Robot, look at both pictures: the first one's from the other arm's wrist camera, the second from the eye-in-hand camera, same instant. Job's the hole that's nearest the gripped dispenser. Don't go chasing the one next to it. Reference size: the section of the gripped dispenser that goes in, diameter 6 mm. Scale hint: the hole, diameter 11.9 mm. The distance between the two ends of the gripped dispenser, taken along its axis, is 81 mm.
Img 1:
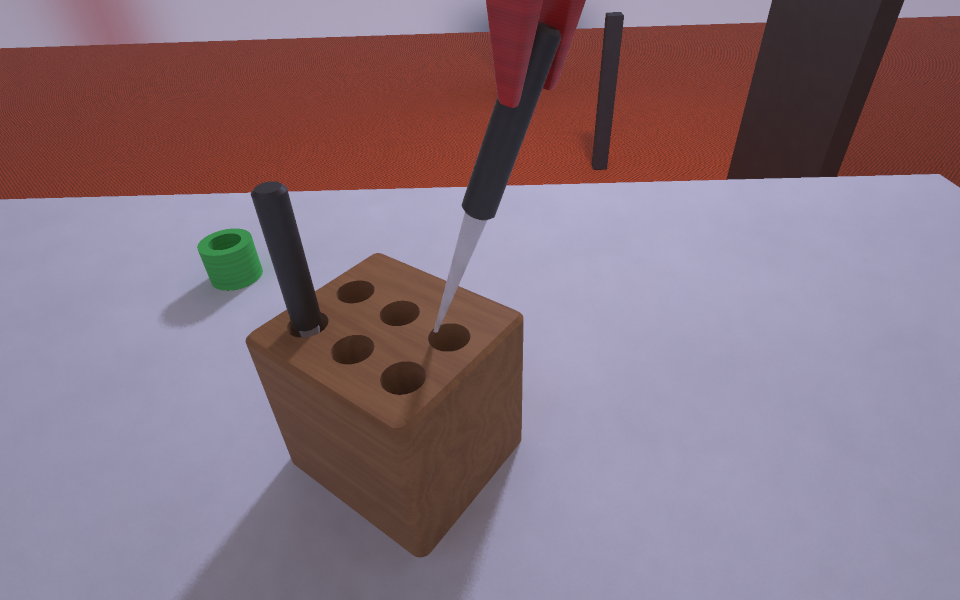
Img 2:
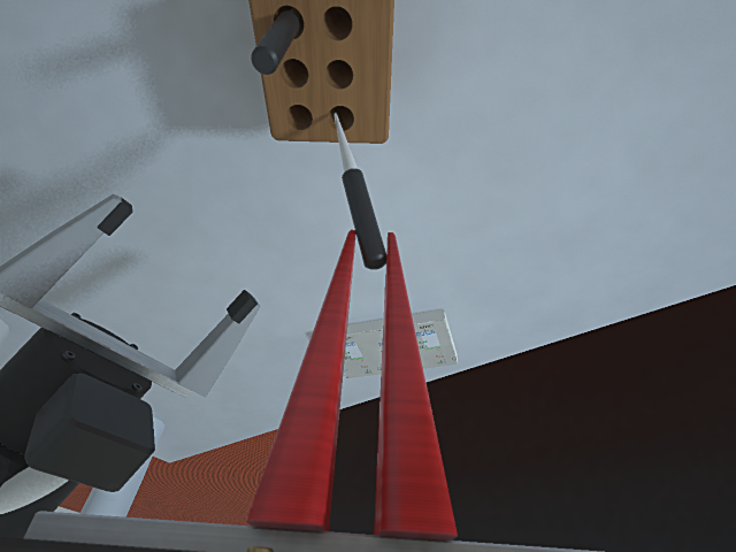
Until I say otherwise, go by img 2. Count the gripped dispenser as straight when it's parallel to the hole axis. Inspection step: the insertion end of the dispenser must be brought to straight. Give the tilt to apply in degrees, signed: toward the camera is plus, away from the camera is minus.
-9.4°
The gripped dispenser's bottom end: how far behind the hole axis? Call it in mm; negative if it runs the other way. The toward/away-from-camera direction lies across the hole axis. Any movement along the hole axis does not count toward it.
-2.2
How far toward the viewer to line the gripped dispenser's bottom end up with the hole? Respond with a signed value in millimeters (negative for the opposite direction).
-2.2
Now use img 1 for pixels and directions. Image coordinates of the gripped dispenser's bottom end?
(435, 331)
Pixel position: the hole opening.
(449, 337)
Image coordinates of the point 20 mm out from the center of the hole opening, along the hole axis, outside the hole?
(443, 278)
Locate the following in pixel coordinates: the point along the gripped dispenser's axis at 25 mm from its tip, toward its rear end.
(462, 255)
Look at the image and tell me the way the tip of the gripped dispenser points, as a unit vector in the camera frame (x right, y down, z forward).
[-0.31, 0.80, 0.51]
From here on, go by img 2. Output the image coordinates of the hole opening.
(341, 118)
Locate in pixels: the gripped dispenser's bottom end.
(335, 114)
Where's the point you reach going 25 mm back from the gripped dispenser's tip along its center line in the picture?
(346, 153)
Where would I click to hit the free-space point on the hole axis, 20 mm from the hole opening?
(336, 139)
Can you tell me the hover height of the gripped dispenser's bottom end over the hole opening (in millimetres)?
2.3
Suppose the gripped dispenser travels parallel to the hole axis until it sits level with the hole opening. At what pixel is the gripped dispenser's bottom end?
(335, 112)
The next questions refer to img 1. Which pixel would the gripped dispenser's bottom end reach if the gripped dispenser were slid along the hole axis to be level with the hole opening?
(436, 337)
